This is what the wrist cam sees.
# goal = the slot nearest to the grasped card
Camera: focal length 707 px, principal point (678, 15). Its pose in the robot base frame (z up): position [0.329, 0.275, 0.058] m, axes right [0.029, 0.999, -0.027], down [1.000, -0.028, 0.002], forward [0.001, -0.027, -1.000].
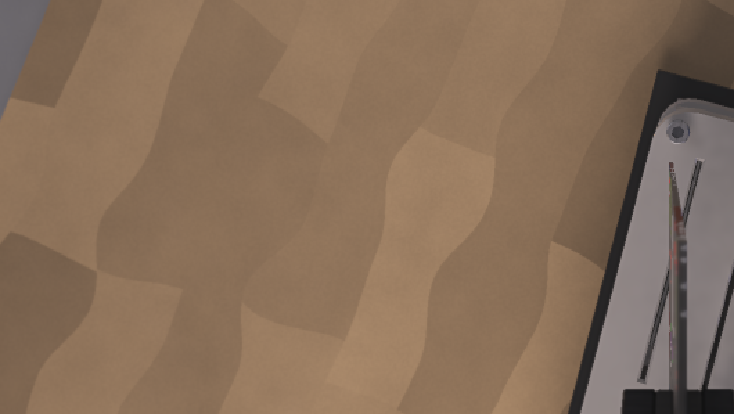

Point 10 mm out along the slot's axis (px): (669, 287)
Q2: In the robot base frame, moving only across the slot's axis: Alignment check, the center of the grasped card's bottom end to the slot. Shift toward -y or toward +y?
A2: -y
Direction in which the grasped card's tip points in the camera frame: [-0.02, 0.12, 0.99]
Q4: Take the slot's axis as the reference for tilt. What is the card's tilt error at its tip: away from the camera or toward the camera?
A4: The tip is off by 7° away from the camera.
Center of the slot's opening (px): (670, 271)
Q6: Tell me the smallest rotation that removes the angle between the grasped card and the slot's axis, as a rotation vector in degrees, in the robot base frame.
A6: [3, 7, 0]
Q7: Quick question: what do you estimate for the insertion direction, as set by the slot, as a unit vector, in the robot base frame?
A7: [0.00, 0.00, -1.00]
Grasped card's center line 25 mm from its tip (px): (672, 328)
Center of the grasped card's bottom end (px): (670, 290)
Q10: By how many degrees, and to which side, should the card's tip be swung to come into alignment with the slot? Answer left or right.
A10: 2 degrees, right
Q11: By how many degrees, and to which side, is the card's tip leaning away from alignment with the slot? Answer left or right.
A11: 2 degrees, left
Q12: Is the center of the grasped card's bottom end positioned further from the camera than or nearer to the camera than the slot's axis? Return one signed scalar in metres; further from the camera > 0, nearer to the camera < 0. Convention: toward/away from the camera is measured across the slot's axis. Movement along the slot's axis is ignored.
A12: -0.003
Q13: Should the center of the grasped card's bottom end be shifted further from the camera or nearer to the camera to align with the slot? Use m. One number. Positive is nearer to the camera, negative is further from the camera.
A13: -0.003
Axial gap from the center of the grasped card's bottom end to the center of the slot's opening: 0.019 m
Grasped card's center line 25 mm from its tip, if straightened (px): (665, 345)
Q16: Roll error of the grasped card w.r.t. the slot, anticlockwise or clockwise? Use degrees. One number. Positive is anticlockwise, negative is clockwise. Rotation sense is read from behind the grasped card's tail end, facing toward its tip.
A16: 15
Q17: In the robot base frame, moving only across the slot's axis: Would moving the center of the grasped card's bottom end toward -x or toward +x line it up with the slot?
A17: +x
